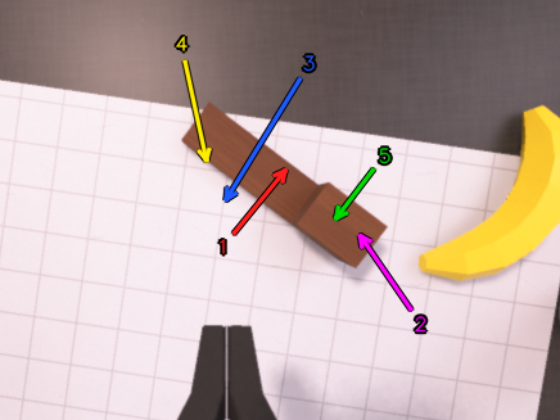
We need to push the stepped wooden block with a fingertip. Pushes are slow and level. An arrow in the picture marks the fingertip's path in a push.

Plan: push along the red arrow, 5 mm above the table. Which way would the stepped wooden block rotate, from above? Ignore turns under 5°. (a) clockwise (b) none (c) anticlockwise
a
